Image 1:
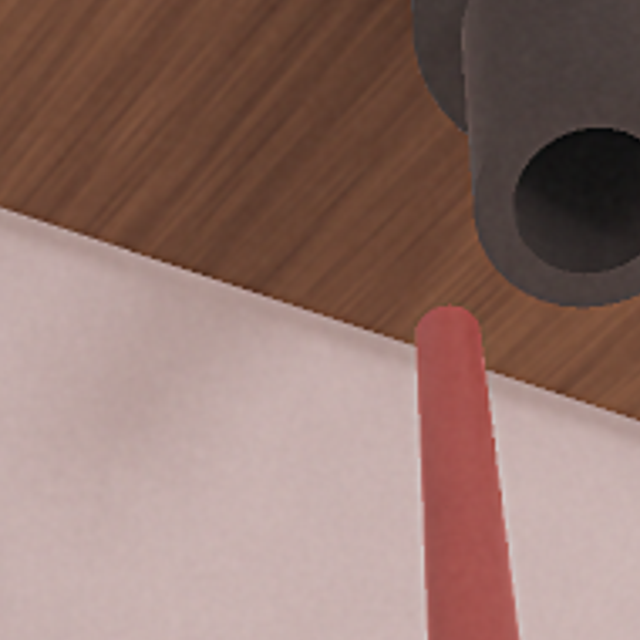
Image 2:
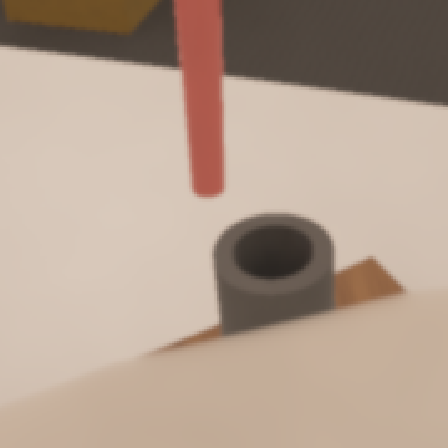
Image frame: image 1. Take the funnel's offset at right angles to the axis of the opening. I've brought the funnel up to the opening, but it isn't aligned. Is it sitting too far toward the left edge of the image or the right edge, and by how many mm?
The left edge, 13 mm

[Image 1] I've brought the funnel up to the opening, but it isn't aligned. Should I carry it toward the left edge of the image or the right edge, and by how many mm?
The right edge, 13 mm

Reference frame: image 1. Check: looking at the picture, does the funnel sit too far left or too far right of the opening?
Too far left

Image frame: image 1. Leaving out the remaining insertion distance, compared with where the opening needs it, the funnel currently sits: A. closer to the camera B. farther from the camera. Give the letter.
A

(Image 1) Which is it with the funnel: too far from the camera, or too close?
Too close to the camera, 2 mm.

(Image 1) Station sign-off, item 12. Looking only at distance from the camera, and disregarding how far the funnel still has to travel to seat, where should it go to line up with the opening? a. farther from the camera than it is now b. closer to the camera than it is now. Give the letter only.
a

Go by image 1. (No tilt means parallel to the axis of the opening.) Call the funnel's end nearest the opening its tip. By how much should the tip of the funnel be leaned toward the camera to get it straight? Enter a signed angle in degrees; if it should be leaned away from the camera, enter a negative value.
-2.2°

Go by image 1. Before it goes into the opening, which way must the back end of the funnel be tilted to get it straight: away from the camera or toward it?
The back end must be tilted 2.2° toward the camera.
